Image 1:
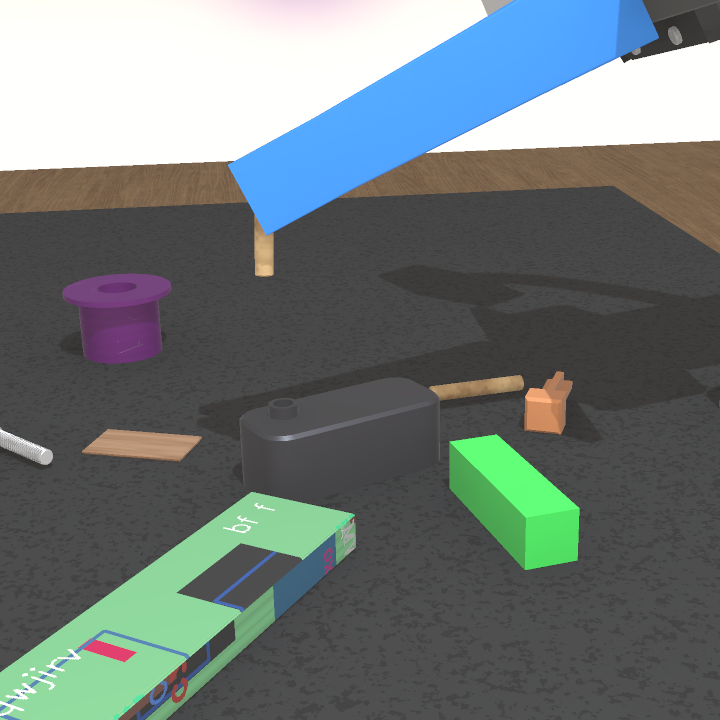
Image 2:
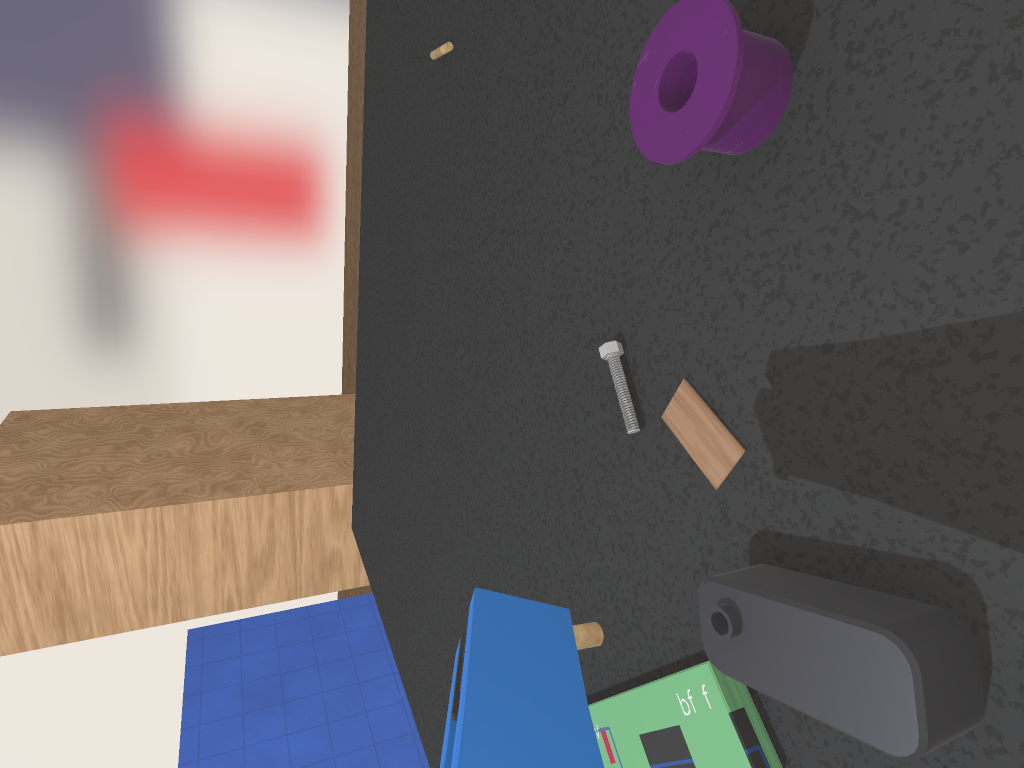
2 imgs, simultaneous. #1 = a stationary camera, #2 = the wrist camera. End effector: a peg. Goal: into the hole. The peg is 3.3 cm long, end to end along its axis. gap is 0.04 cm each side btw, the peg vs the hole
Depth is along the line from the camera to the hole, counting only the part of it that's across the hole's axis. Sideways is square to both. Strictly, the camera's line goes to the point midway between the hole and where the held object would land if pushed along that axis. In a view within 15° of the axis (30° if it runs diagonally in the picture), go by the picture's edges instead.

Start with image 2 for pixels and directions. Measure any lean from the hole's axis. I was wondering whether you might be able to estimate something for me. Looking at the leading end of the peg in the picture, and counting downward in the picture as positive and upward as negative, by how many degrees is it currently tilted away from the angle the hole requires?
+3.6°
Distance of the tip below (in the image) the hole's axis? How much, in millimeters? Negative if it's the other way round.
-5.4
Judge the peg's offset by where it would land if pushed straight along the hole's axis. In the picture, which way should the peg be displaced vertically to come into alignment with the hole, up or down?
Down
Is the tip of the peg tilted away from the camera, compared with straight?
Yes
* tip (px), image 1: (264, 275)
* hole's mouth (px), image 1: (283, 403)
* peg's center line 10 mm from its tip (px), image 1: (264, 239)
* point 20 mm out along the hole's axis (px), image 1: (279, 337)
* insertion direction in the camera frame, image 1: [0.03, 0.94, 0.33]
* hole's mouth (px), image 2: (719, 623)
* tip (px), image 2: (597, 633)
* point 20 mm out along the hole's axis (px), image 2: (659, 641)
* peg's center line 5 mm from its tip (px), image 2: (580, 636)
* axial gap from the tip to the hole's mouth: 37.1 mm
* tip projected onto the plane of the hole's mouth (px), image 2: (714, 601)
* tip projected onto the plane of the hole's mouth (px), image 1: (270, 398)
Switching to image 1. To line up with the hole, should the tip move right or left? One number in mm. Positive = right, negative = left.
+3.5
